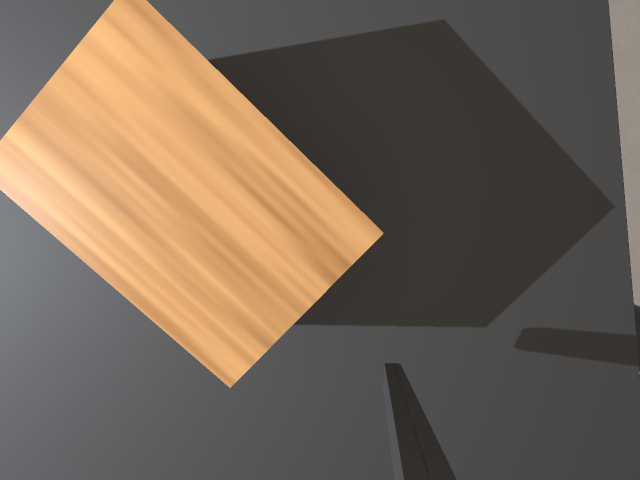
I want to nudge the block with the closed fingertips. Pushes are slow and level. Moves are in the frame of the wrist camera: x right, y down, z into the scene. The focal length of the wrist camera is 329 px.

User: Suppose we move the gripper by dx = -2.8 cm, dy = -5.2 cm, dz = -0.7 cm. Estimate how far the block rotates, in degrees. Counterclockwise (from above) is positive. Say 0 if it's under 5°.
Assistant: 16
